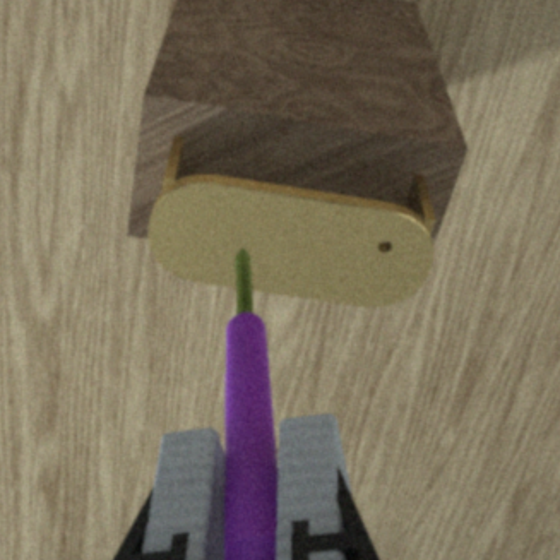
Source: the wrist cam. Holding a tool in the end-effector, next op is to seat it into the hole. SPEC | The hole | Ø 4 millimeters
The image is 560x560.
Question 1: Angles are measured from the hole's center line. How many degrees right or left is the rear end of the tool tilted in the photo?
5° right.

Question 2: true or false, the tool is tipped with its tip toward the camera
false

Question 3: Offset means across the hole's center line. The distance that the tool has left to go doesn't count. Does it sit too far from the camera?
No.

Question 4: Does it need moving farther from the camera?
Yes.

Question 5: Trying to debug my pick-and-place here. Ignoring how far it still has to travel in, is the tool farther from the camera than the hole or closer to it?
Closer

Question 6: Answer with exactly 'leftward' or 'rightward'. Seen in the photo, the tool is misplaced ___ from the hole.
leftward

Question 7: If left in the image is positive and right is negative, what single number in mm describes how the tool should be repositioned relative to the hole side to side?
-37.9 mm
